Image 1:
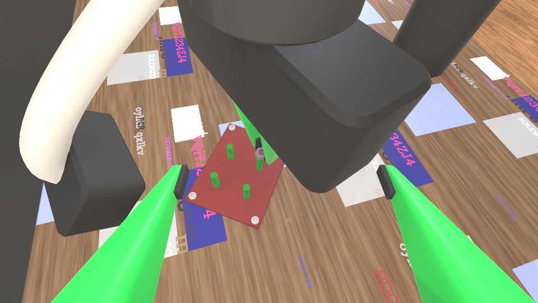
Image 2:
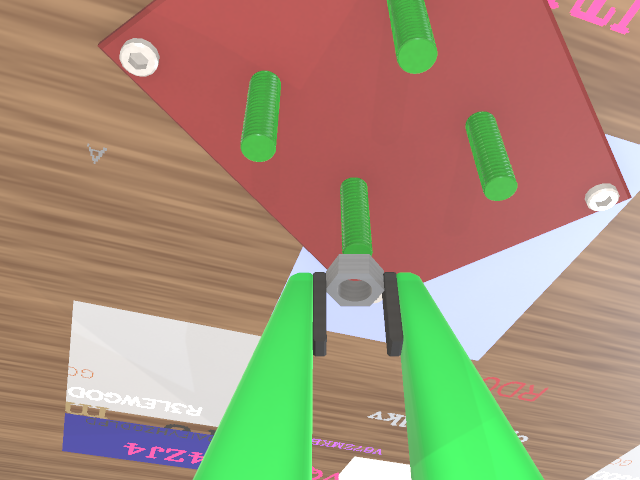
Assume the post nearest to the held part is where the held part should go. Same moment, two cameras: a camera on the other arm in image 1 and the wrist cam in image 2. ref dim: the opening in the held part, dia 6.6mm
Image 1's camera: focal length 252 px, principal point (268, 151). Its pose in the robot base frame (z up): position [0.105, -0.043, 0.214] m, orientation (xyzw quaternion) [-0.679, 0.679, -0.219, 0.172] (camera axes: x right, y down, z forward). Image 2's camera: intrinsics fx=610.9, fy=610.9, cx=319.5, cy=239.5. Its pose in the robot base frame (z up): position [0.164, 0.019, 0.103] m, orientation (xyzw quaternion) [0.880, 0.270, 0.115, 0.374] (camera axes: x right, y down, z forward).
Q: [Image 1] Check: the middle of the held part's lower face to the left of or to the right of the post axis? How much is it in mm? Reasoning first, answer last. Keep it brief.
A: Leading end at (261, 155), post at (260, 157)
Gap along the axis ≈ 3.6 mm
Pushed straight on, it lands at (261, 157)
Its miss has a component of 0.9 px to the right
Scale that way ≈ 1.13 px/mm
Offset = 0.9 / 1.13 = 0.8 mm
=> right, 0.8 mm

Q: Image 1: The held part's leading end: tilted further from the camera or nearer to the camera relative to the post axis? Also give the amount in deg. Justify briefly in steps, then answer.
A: Leading end at (261, 155)
10 mm back along its center line: (262, 149)
If it were straight, that would be at (261, 149)
The difference has a component of 0.5 px nearer to the camera
At about 1.01 px/mm, that's 0.5 / 1.01 = 0.5 mm
Its rear end leans asin(0.5 / 10) = 3° that way, so its leading end points further from the camera
=> further, 3°

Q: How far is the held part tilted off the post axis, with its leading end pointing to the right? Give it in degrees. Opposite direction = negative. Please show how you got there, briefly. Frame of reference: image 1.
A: Leading end at (261, 155)
10 mm back along its center line: (262, 149)
If it were straight, that would be at (261, 149)
The difference has a component of 0.4 px to the right
At about 1.19 px/mm, that's 0.4 / 1.19 = 0.3 mm
Its rear end leans asin(0.3 / 10) = 2° that way, so its leading end points to the left
=> -2

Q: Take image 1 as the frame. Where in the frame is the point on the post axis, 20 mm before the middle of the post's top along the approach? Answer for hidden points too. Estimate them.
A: (261, 144)

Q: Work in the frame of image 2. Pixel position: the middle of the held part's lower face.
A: (355, 269)

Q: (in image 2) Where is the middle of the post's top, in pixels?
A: (357, 254)

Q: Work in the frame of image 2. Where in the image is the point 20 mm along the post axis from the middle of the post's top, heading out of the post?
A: (362, 339)

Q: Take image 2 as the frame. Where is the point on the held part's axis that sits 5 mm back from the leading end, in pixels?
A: (354, 290)

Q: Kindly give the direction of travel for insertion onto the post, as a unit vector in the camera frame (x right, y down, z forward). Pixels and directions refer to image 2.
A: [0.00, -0.72, 0.69]

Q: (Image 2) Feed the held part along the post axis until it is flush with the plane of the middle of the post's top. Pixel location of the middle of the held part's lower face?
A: (354, 256)

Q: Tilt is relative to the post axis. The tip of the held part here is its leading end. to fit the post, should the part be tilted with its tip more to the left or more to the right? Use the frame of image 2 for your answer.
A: left
